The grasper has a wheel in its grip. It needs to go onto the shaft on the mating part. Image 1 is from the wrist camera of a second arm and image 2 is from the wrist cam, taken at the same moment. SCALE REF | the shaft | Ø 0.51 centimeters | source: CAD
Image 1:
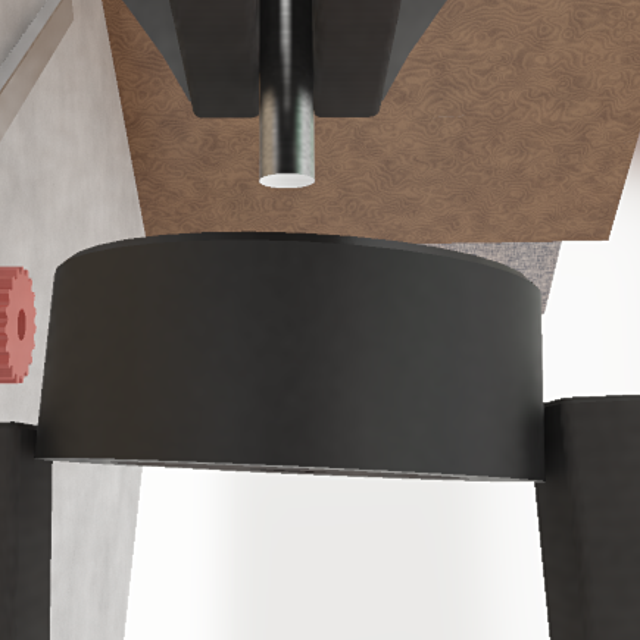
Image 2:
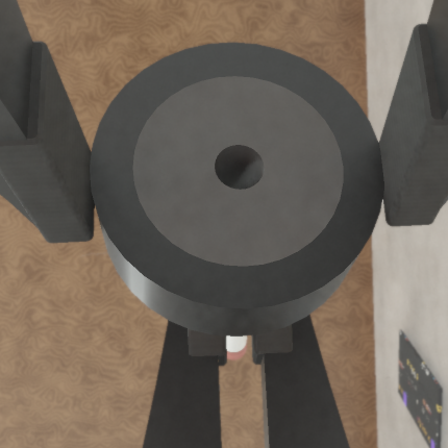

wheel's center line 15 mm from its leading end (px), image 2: (238, 170)
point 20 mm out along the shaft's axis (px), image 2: (238, 178)

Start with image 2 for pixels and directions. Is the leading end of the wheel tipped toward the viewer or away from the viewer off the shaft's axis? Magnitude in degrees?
away, 0.5°

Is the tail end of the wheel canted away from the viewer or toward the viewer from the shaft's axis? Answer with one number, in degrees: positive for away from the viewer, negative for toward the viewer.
-0.5
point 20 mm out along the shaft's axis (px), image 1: (288, 401)
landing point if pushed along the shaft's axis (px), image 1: (296, 178)
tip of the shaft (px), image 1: (287, 181)

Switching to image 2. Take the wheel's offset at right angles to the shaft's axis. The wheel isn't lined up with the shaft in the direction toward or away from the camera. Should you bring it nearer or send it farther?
Farther

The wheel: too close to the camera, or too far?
Too close
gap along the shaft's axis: 9.8 mm
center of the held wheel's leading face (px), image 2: (232, 211)
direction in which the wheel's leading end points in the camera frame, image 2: [-0.08, 0.34, 0.94]

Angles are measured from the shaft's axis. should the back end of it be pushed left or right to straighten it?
left

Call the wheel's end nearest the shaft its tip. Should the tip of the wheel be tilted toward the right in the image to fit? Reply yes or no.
yes

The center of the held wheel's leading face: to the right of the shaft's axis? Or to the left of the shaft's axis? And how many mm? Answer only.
left, 0.8 mm

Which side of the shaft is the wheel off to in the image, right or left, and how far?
Left, 0.8 mm
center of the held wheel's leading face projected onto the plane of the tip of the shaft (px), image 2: (232, 234)
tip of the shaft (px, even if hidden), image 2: (237, 229)
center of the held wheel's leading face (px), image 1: (297, 284)
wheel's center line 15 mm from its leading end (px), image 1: (289, 458)
